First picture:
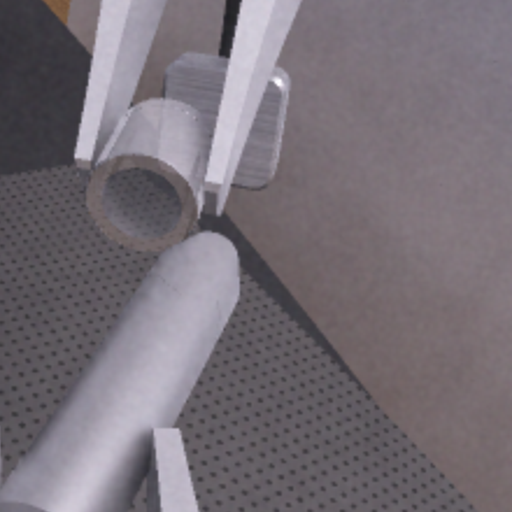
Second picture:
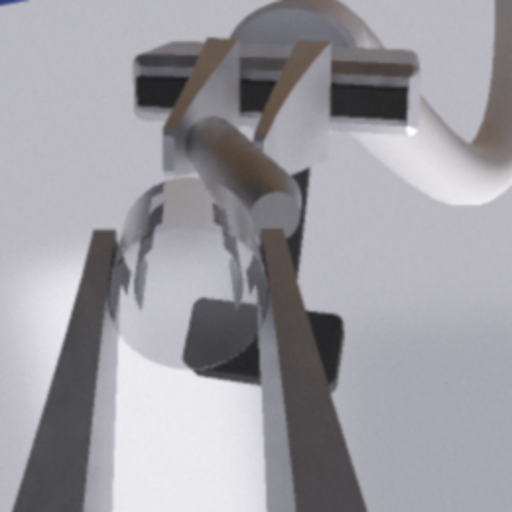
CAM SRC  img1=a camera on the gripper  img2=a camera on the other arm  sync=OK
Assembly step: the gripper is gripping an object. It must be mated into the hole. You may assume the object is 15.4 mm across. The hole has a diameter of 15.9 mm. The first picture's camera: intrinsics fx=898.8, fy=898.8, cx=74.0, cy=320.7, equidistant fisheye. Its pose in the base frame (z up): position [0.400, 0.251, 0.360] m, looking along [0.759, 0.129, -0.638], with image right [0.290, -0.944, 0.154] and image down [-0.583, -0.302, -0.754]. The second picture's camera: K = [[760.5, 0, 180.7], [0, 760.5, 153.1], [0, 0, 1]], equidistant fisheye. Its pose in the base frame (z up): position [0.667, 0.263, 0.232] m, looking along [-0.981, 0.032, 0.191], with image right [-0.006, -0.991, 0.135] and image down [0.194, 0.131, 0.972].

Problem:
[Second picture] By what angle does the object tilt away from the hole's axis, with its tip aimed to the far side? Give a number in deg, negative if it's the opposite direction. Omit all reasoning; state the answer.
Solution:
-1

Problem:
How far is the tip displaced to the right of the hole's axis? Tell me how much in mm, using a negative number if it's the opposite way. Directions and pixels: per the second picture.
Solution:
15.7

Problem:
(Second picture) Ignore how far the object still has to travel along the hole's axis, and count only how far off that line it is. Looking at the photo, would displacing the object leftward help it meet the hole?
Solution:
Yes
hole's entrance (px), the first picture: [140, 204]
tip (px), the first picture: [212, 255]
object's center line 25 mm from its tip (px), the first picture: [164, 336]
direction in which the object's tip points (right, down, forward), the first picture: [0.41, -0.56, 0.72]
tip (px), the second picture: [275, 217]
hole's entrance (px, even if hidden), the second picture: [188, 240]
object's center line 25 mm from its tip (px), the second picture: [246, 184]
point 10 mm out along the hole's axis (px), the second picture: [188, 221]
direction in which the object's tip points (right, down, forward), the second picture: [0.13, 0.20, -0.97]
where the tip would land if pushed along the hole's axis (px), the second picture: [282, 240]
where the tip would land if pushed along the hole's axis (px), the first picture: [223, 219]
